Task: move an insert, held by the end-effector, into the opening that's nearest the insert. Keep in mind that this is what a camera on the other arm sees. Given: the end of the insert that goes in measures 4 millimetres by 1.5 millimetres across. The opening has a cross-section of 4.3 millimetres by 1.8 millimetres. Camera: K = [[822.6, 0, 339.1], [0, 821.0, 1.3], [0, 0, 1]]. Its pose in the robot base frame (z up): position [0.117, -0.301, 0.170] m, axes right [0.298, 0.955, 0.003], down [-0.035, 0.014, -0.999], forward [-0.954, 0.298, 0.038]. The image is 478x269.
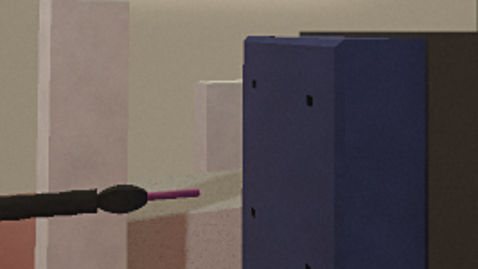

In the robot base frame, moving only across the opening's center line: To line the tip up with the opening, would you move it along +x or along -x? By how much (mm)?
1.4 mm +x
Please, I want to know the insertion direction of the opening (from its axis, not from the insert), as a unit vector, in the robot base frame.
[0.00, 1.00, 0.00]
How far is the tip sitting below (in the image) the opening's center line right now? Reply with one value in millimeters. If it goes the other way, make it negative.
-4.9
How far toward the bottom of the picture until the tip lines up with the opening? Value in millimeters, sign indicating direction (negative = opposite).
4.9
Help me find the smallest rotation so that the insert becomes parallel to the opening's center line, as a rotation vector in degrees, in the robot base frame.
[-2, 0, 1]
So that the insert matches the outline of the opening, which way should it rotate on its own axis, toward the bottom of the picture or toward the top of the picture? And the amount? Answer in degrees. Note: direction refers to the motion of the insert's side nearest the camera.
Unclear from this view: probably between 31.0° up and 12.0° down. I'd look again from closer, or from another side.
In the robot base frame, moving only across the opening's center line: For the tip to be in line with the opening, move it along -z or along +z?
-z
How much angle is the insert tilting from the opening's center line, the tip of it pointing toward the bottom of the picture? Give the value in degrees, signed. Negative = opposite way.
-1.6
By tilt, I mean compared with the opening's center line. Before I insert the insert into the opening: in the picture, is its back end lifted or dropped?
Dropped
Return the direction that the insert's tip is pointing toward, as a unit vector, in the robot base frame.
[0.02, 1.00, 0.03]
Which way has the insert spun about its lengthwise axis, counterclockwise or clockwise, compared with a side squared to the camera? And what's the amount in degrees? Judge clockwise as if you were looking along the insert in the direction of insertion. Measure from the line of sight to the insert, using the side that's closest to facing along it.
Hard to tell from this view: somewhere between 22.0° clockwise and 21.0° counterclockwise. I'd look again from closer, or from another side.
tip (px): (198, 192)
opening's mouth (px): (253, 212)
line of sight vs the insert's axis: 84.0°
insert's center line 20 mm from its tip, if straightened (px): (99, 197)
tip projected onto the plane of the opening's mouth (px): (252, 189)
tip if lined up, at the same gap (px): (199, 216)
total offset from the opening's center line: 4.9 mm
